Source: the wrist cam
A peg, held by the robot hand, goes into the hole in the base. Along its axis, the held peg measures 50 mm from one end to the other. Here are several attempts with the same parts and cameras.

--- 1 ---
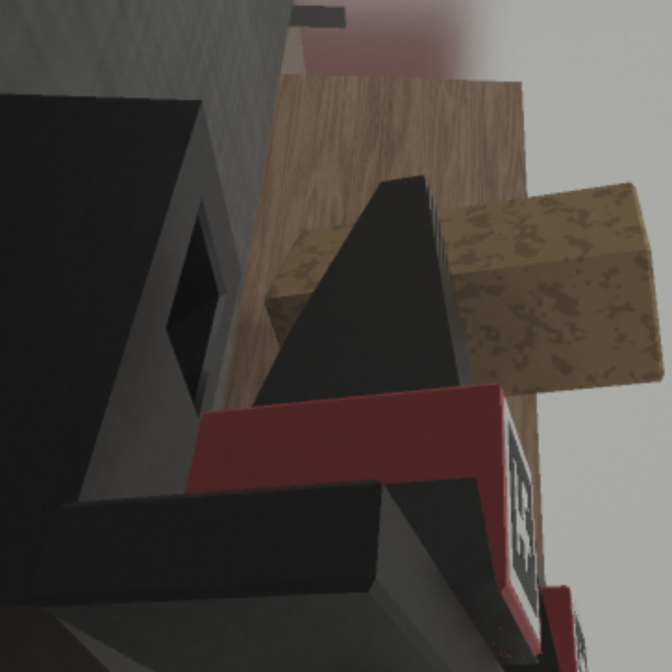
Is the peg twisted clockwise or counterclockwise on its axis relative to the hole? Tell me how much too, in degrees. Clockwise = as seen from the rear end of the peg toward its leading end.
clockwise, 21°
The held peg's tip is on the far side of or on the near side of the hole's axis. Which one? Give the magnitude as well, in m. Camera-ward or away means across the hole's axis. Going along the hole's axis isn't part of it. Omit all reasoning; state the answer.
far side, 0.0016 m
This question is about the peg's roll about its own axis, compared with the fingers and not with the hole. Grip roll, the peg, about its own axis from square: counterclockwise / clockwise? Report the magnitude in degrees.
clockwise, 21°
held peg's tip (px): (300, 320)
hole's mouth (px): (200, 309)
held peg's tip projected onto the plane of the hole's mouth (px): (202, 316)

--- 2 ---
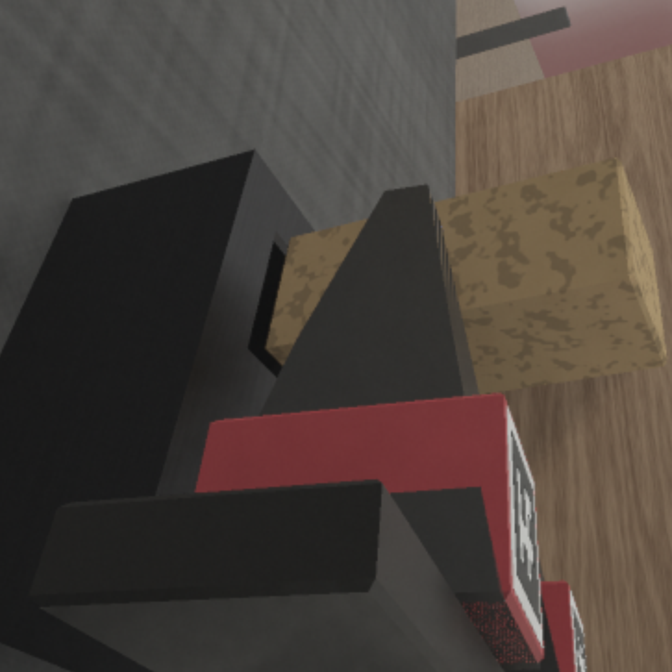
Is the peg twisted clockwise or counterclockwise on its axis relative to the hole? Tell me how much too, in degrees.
0°
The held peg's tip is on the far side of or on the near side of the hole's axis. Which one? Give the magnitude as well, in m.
near side, 0.0106 m
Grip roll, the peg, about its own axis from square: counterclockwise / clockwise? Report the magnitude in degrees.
0°
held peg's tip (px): (309, 328)
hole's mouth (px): (297, 326)
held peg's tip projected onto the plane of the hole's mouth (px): (265, 336)

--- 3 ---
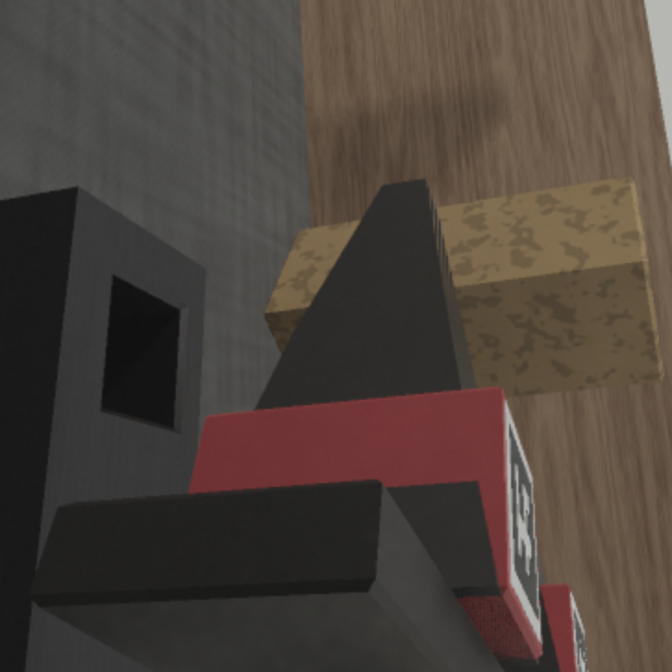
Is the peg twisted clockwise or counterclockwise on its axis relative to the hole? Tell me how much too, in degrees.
clockwise, 34°
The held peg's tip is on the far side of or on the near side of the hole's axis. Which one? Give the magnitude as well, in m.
near side, 0.0073 m
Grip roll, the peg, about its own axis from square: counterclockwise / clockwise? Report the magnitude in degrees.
clockwise, 15°
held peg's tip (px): (302, 322)
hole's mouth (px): (148, 353)
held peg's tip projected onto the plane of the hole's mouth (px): (121, 344)

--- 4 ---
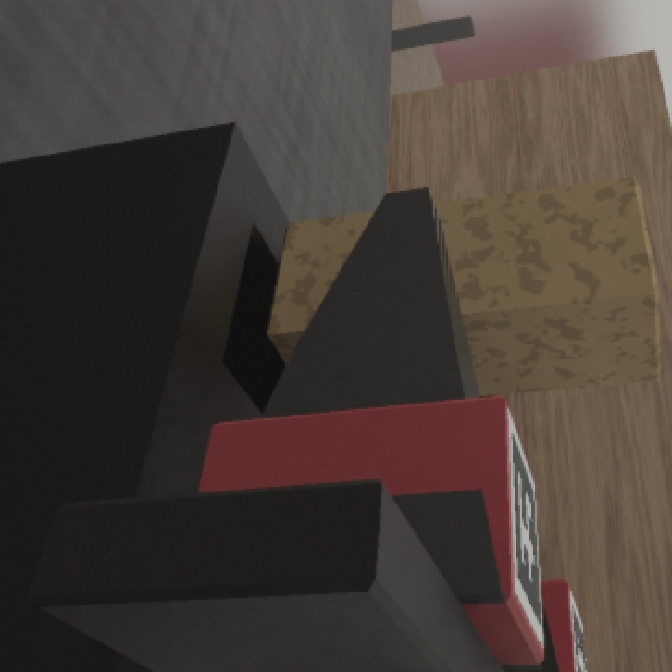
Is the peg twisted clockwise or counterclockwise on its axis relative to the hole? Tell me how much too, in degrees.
0°
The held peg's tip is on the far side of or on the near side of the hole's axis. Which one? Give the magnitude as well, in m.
far side, 0.0061 m
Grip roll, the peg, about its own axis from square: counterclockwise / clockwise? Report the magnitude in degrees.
0°
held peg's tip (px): (298, 317)
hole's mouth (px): (271, 336)
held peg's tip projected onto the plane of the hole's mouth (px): (286, 318)

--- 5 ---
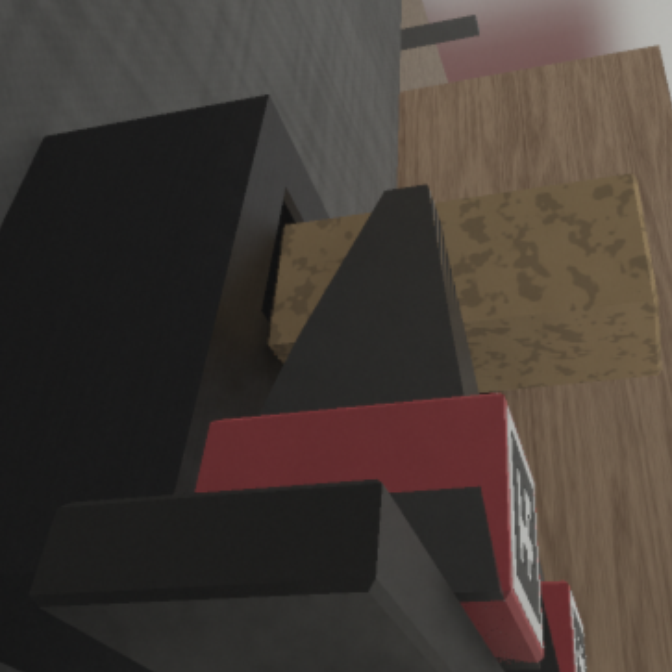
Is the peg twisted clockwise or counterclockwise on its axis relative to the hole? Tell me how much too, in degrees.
counterclockwise, 5°
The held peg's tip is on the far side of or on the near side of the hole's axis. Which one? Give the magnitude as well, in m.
near side, 0.0031 m
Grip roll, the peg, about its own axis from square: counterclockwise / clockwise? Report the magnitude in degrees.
counterclockwise, 5°
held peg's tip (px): (299, 318)
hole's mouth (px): (302, 293)
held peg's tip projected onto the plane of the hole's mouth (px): (298, 318)

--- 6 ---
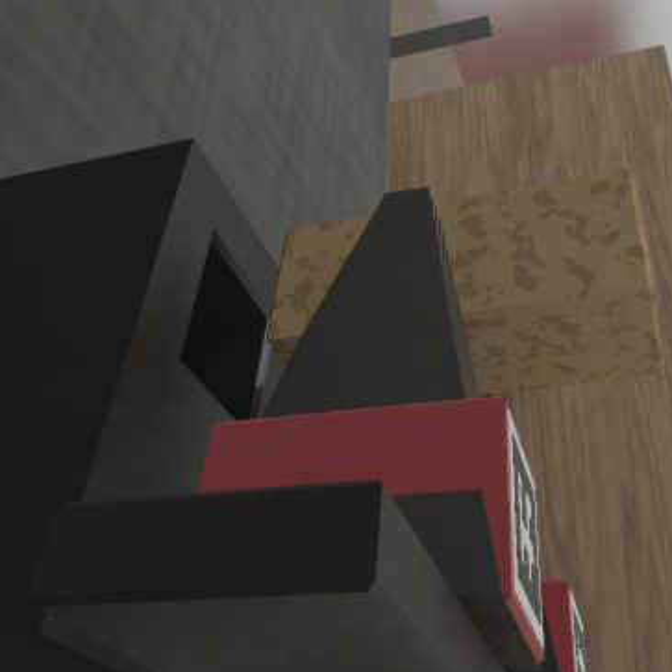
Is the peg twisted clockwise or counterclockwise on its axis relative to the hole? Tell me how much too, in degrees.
0°
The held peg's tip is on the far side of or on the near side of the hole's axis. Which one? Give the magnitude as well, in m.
far side, 0.0002 m
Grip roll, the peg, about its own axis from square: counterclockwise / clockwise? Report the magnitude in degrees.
0°
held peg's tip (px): (301, 322)
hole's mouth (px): (233, 335)
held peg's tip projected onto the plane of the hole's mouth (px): (234, 332)

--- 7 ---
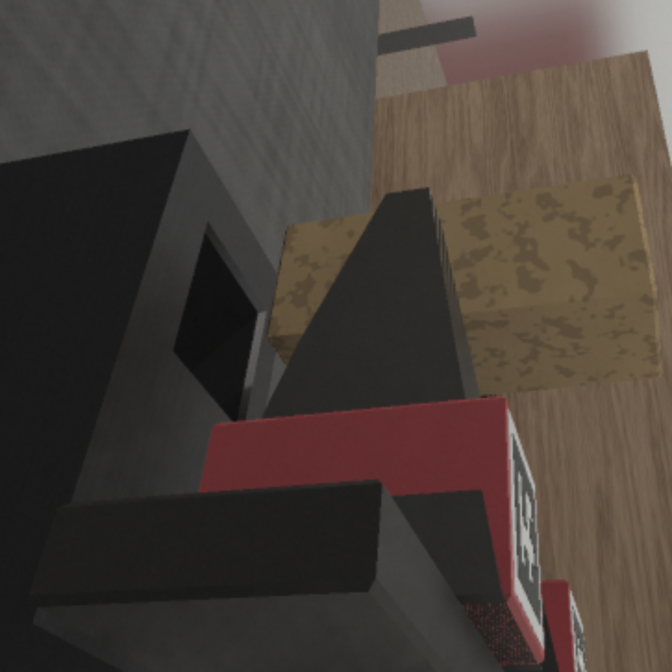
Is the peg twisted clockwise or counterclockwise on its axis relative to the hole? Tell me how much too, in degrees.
0°
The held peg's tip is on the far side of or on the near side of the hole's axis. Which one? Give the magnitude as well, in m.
0.0000 m
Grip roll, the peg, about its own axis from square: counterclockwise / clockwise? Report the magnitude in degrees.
0°
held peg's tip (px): (299, 319)
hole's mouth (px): (225, 328)
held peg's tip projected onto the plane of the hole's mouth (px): (225, 328)

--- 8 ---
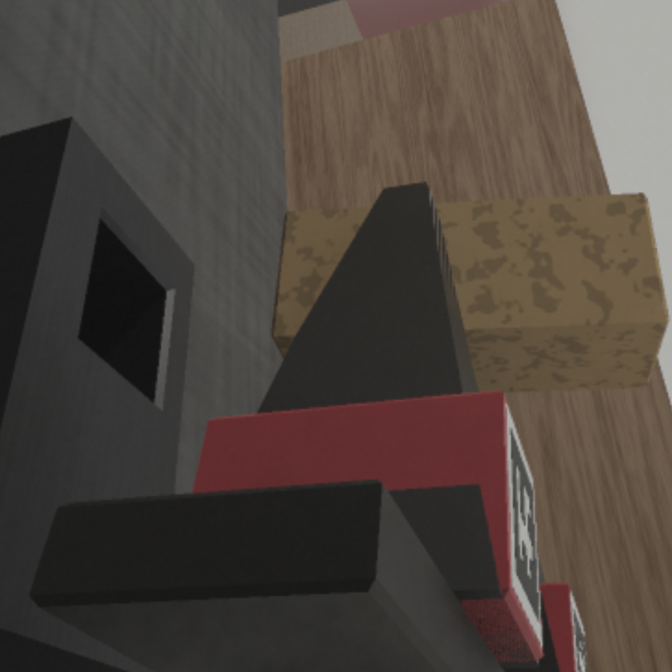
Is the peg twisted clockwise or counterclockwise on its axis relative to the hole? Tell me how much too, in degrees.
counterclockwise, 3°
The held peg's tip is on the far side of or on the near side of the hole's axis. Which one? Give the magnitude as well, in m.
near side, 0.0035 m
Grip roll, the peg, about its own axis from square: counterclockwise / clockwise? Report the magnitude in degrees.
counterclockwise, 7°
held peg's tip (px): (292, 307)
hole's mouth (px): (132, 310)
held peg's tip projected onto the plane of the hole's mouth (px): (128, 343)
